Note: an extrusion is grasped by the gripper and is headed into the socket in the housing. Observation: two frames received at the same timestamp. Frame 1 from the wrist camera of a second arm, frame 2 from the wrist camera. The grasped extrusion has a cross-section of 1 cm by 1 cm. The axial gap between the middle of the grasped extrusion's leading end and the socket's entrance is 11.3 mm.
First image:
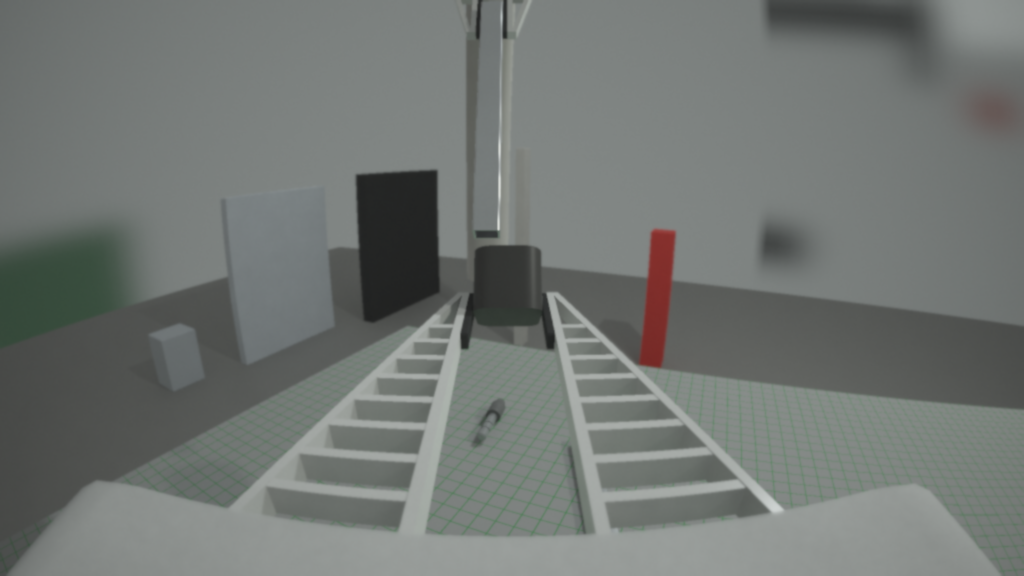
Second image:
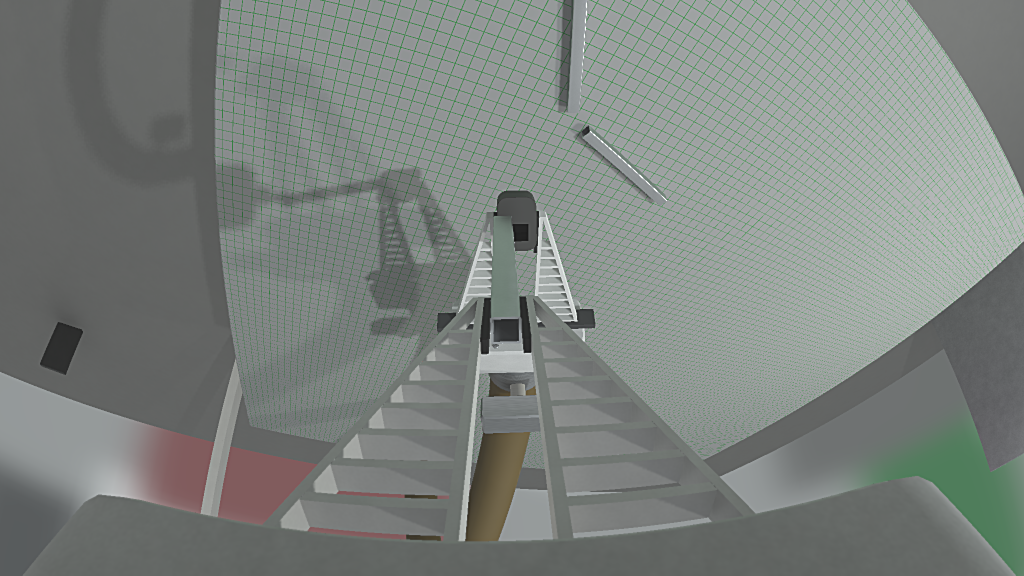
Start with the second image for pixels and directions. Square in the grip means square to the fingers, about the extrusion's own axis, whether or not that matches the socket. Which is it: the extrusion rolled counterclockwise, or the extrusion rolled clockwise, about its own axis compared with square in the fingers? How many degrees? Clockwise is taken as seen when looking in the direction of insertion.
0°

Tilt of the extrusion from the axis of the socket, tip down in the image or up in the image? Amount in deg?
3° up

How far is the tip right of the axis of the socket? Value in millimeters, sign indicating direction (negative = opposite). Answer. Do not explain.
-9.6

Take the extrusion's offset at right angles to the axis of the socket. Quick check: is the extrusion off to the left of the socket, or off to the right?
It's off to the left.

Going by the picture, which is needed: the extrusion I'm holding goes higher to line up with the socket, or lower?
lower

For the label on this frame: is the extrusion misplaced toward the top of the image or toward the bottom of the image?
Top

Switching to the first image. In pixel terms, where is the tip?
(486, 234)

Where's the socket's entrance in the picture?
(511, 255)

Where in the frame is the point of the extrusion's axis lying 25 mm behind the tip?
(487, 174)

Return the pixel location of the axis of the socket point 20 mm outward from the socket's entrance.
(511, 204)

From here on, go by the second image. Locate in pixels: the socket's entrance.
(519, 232)

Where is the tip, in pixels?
(502, 224)

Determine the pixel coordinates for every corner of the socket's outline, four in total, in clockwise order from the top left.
(510, 224), (528, 223), (528, 241), (510, 241)

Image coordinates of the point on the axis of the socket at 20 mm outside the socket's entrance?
(520, 242)

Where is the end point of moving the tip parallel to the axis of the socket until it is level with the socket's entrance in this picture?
(502, 219)

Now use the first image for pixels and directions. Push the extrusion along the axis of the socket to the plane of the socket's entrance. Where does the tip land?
(486, 263)
